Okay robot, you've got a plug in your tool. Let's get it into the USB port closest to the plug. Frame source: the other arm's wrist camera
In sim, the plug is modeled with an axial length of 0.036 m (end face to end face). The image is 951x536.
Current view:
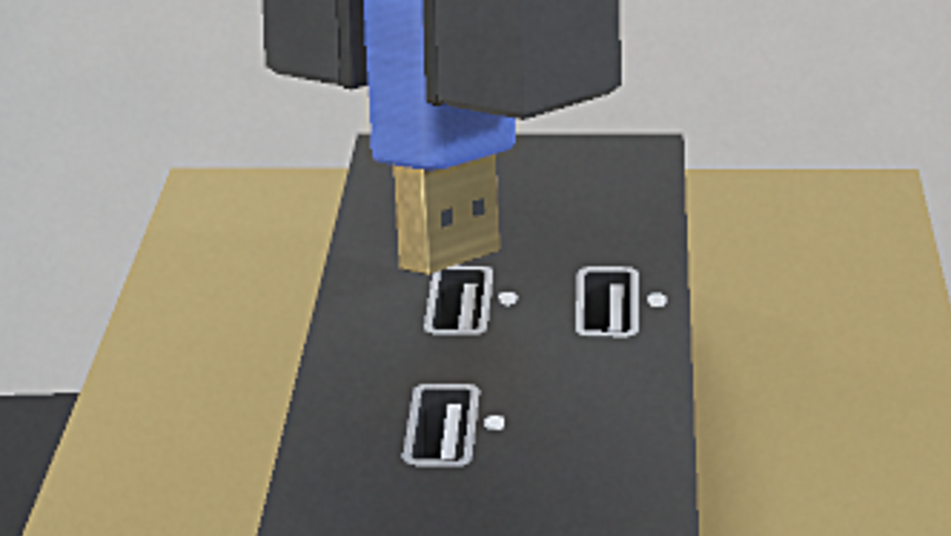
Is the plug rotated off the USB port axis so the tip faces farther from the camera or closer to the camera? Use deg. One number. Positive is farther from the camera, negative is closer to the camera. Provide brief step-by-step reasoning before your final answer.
If it were straight, the plug would be seen about 60° from end-on
It's seen about 75° from end-on
Its rear end leans 75 - 60 = 15° farther from the camera, so its tip points closer to the camera
So: -15
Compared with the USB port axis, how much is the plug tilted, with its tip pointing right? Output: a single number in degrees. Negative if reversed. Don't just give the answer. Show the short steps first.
Tip at (450, 260)
10 mm back along its center line: (445, 171)
If it were straight, that would be at (446, 180)
The difference has a component of 0.0 px right
At about 9.13 px/mm, that's 0.0 / 9.13 = 0.0 mm
Its rear end leans asin(0.0 / 10) = 0° that way
So: 0
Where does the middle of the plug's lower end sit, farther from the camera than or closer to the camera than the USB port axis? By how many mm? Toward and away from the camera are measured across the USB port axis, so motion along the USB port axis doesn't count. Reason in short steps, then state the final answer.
Tip at (450, 260), USB port at (459, 299)
Gap along the axis ≈ 6.0 mm
Pushed straight in, it lands at (452, 307)
Its miss has a component of 7.3 px closer to the camera
Scale that way ≈ 4.74 px/mm
Offset = 7.3 / 4.74 = 1.5 mm
So: closer, 1.5 mm
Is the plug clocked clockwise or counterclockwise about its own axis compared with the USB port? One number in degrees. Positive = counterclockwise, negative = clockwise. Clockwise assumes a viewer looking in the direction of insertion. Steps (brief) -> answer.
Across its tip, its midline runs from (435, 257) to (465, 263)
Matched to the USB port, that would run from (430, 260) to (470, 260)
So it's rolled about 37° clockwise
So: -37
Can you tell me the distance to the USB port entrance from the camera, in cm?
25.6 cm
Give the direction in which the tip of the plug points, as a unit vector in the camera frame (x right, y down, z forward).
[0.06, 0.99, 0.10]
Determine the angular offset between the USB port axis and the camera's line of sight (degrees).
59°
